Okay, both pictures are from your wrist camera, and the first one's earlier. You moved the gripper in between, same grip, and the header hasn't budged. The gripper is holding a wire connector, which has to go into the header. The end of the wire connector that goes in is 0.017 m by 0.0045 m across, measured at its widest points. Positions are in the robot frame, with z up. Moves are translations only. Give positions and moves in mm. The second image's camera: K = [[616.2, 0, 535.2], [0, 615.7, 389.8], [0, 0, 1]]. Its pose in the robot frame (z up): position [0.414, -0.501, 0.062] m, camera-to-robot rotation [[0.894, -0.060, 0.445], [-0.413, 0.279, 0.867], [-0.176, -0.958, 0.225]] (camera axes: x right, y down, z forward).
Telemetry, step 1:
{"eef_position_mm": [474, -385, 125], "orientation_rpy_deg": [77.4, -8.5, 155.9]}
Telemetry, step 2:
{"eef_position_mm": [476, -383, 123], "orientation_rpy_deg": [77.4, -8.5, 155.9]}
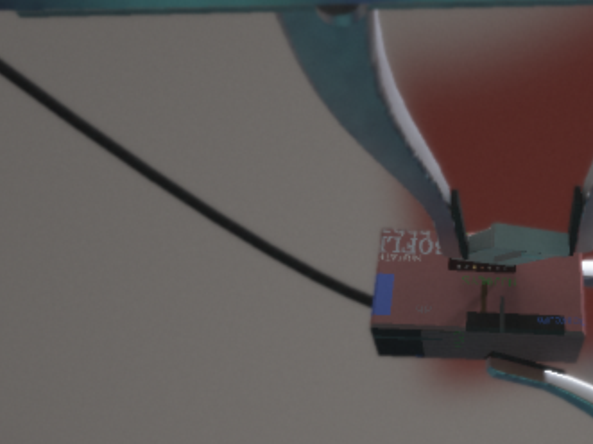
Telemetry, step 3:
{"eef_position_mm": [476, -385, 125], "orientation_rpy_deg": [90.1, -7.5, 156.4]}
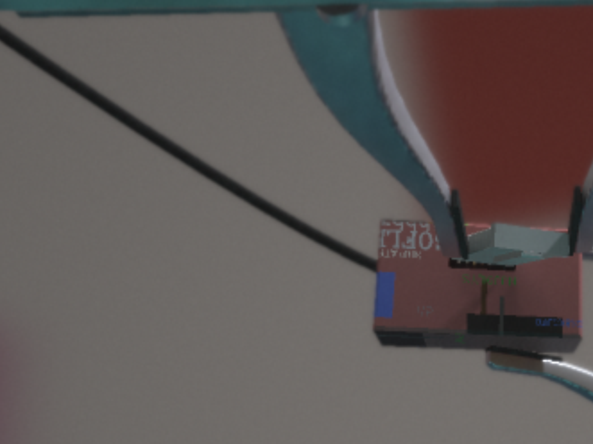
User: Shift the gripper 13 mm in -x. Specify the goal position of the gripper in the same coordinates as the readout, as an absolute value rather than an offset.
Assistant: [463, -385, 125]

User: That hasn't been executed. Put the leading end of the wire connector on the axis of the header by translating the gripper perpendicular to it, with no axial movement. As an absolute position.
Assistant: [476, -385, 125]

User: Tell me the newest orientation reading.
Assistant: [90.1, -7.5, 156.4]

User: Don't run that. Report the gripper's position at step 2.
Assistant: [476, -383, 123]
